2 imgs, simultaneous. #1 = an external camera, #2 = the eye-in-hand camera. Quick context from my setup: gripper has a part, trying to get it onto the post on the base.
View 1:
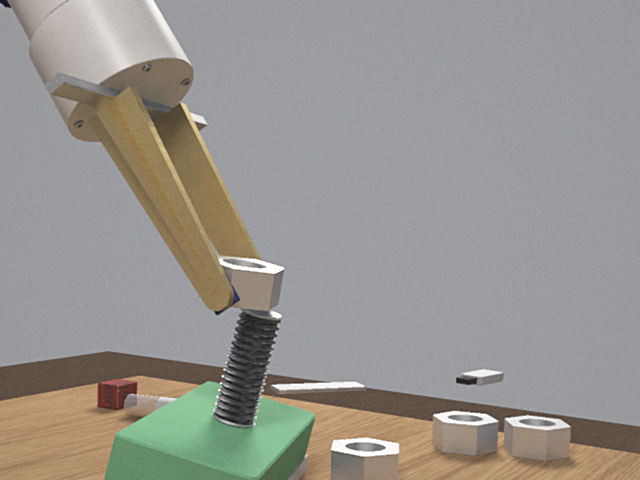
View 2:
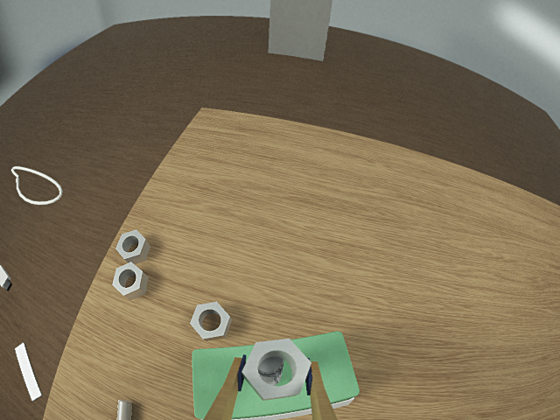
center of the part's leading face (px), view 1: [239, 301]
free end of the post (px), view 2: [267, 358]
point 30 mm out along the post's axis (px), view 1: [278, 246]
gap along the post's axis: 2.1 mm
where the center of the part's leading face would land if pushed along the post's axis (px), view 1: [237, 305]
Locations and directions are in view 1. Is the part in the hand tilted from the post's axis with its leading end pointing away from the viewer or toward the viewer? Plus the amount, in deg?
away, 2°
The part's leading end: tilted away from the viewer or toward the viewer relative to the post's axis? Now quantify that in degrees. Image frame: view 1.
away, 2°
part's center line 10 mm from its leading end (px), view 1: [242, 279]
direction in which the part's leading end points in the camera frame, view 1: [-0.17, 0.98, 0.11]
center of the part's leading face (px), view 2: [274, 372]
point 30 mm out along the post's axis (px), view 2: [267, 342]
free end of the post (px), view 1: [261, 311]
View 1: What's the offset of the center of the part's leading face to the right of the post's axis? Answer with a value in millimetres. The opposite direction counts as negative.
-10.8
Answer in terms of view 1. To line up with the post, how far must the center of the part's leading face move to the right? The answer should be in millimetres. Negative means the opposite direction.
10.8
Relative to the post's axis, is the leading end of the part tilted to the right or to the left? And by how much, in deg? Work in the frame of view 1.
right, 5°
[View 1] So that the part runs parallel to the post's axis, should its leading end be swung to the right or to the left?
left
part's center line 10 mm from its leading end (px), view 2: [276, 370]
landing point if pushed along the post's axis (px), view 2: [274, 373]
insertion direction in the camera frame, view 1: [-0.25, 0.97, 0.07]
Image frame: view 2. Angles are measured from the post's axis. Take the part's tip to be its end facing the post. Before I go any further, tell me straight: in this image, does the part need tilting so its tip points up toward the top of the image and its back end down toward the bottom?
No
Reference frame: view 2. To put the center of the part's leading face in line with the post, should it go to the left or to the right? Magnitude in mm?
left, 4.1 mm
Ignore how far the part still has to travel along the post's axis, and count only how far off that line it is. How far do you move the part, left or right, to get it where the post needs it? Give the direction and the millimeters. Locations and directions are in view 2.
4.1 mm left
